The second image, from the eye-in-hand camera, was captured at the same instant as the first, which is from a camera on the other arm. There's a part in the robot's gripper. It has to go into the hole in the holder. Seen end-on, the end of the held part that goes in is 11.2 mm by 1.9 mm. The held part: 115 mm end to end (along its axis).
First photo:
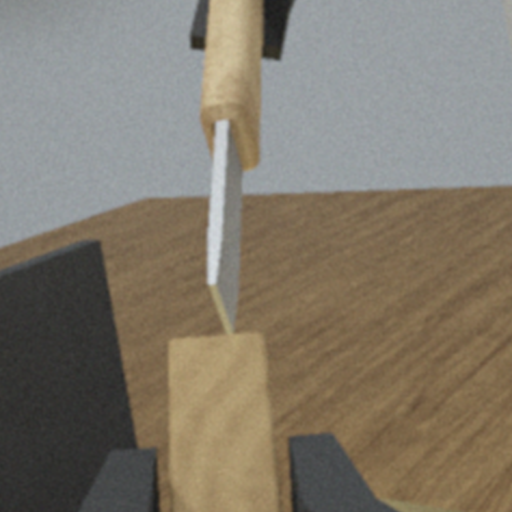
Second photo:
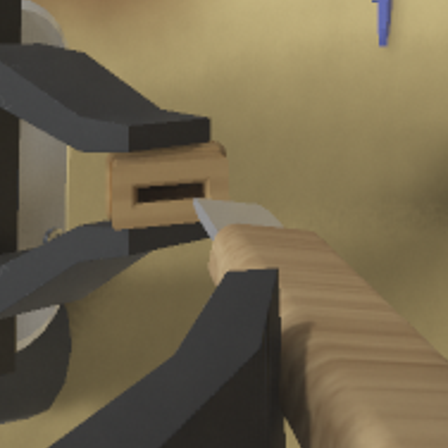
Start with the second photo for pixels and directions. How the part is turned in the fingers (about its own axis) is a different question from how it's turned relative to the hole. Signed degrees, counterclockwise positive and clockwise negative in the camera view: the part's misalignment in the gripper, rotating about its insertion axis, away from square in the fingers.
-13°
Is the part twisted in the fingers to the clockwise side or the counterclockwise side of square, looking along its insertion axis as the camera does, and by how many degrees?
the clockwise side, 13 degrees
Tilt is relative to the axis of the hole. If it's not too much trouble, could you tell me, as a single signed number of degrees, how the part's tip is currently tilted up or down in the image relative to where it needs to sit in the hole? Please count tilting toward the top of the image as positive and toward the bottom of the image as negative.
+5°
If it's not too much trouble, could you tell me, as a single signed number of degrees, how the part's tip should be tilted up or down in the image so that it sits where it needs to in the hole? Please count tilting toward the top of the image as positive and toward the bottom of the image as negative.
-5°
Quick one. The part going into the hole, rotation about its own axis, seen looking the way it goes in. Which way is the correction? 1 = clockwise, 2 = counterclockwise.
2
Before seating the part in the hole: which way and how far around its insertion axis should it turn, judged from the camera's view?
counterclockwise 12°
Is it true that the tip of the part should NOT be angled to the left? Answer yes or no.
yes
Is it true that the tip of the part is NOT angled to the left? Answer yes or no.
no
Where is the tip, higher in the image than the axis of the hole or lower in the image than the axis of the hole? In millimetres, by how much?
Lower, 0.4 mm
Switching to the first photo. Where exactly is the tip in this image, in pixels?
(221, 309)
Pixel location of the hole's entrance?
(219, 385)
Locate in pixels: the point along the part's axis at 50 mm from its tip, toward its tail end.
(232, 91)
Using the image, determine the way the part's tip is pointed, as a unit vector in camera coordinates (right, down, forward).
[0.01, 0.64, -0.77]
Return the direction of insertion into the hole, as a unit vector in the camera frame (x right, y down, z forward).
[0.10, 0.68, -0.73]
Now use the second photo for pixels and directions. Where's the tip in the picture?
(226, 204)
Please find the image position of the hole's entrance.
(171, 192)
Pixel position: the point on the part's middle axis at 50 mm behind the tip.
(287, 283)
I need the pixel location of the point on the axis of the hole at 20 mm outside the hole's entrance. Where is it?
(176, 205)
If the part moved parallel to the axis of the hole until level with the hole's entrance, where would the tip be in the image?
(218, 193)
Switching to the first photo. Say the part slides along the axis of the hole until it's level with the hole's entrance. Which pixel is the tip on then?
(228, 420)
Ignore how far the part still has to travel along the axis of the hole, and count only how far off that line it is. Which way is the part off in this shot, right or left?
It's off to the right.
